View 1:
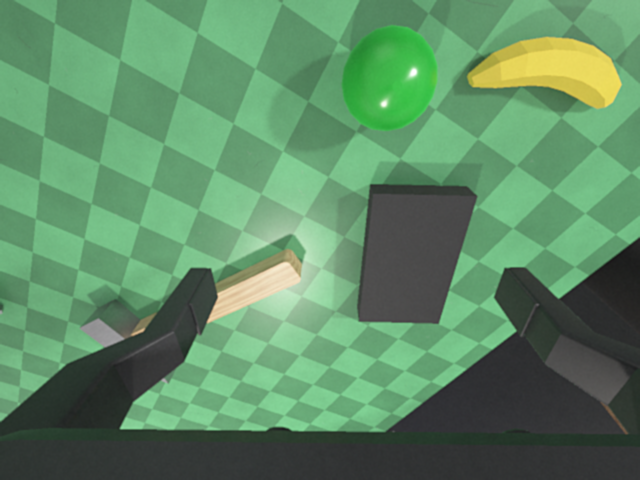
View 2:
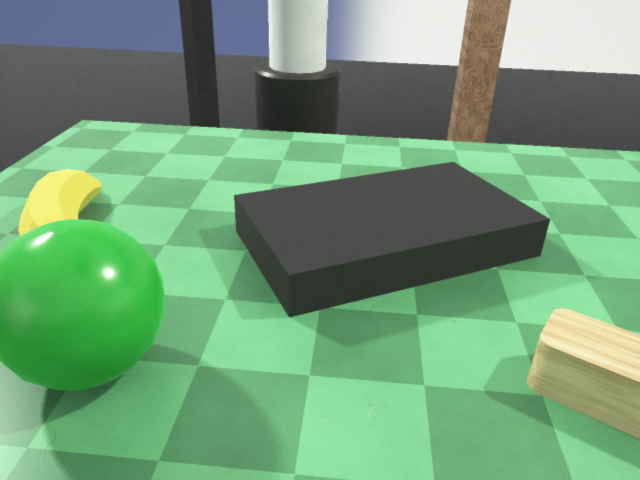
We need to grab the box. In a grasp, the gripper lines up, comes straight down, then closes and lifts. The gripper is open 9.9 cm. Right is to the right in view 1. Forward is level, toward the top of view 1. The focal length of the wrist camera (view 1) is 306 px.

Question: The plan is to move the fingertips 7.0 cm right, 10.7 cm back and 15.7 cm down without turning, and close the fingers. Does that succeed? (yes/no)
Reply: yes
